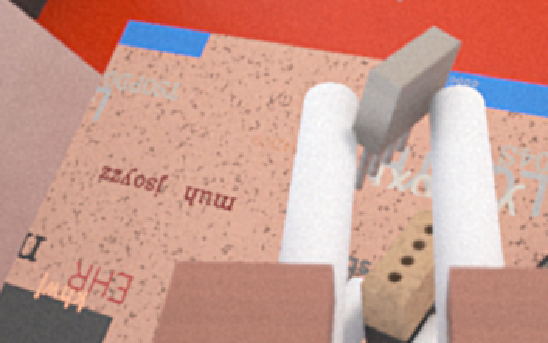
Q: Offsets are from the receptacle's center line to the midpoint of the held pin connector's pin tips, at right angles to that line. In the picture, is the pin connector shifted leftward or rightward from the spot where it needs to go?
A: It's shifted leftward.
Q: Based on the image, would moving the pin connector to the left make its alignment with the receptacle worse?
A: Yes
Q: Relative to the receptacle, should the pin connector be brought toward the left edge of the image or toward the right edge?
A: It should be brought toward the right edge.
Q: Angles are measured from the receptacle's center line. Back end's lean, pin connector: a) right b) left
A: a
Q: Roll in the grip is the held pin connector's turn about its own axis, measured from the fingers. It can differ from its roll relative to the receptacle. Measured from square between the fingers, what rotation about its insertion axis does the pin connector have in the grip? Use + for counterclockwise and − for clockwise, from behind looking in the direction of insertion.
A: -31°
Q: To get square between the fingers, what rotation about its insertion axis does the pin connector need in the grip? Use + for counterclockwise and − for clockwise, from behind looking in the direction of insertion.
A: 31°
